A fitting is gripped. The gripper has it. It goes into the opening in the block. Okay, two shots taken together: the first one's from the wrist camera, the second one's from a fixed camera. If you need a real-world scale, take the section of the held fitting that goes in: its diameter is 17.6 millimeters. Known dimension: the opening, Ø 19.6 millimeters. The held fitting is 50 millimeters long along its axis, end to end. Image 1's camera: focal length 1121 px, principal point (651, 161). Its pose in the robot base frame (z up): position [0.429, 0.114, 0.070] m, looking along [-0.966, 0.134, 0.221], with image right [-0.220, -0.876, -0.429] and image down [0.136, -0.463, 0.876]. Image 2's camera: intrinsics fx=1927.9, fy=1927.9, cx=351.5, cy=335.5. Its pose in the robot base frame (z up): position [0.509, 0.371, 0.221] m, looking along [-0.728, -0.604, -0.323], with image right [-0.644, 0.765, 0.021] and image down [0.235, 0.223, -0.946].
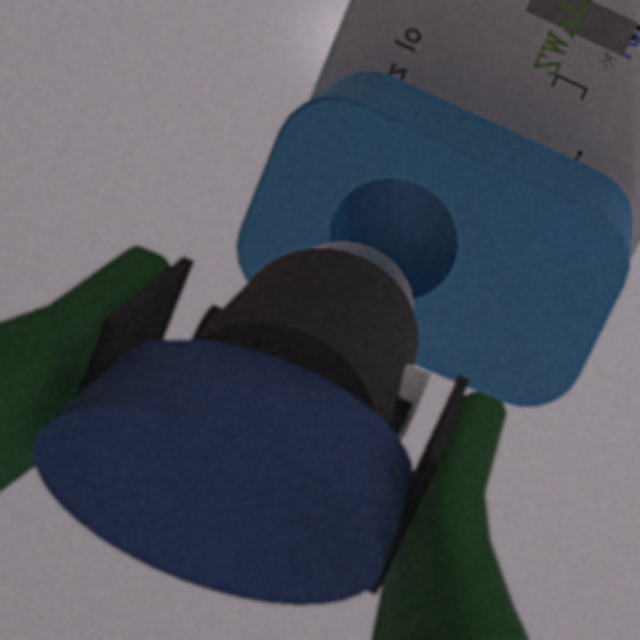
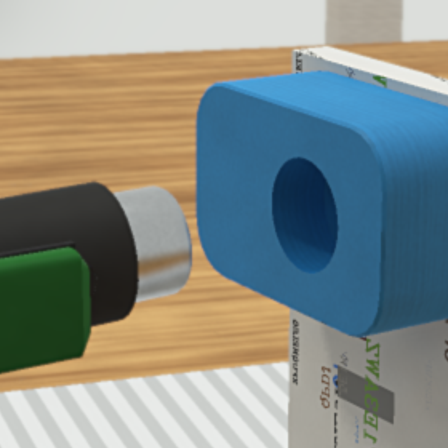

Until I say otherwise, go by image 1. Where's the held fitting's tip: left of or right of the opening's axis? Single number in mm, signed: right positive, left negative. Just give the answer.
0
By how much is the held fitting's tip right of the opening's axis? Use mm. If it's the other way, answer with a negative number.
0
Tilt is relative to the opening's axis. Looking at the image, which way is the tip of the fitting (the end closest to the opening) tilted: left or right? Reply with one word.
left
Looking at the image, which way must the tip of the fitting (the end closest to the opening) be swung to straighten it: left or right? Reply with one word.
right
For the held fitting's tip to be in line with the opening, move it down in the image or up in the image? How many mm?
0 mm
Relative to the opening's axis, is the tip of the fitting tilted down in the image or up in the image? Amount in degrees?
down, 1°
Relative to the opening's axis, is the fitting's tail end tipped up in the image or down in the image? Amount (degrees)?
up, 1°
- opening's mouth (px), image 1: (393, 240)
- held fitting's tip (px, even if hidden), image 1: (346, 304)
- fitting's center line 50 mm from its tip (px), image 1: (212, 507)
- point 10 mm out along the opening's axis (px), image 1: (377, 262)
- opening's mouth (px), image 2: (304, 215)
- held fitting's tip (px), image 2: (165, 239)
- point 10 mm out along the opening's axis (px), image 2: (253, 224)
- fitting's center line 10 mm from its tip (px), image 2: (110, 250)
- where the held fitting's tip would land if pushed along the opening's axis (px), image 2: (304, 216)
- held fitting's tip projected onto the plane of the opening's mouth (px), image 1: (393, 240)
